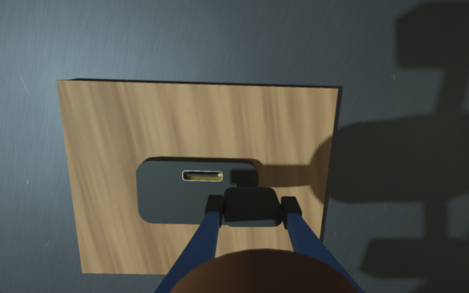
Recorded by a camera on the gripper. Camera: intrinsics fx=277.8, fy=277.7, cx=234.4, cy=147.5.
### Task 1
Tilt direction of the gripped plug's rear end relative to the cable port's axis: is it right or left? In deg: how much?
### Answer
right, 1°

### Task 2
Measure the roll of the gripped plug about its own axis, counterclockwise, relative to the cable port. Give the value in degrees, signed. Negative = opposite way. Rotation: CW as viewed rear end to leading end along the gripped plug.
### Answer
+1

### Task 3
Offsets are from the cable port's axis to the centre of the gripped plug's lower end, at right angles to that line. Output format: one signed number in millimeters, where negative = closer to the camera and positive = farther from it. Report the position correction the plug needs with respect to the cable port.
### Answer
-5.3

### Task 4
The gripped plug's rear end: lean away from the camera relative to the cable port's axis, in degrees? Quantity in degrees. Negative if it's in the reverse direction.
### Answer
0
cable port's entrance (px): (202, 175)
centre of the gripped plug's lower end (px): (248, 191)
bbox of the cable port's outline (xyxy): [182, 171, 222, 180]
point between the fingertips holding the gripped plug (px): (251, 204)
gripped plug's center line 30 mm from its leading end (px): (253, 216)
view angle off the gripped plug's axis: 24°
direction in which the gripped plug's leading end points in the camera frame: [-0.03, -0.26, 0.96]
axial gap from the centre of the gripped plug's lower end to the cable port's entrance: 7.1 mm
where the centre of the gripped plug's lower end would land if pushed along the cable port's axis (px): (248, 186)
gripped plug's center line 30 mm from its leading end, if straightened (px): (252, 216)
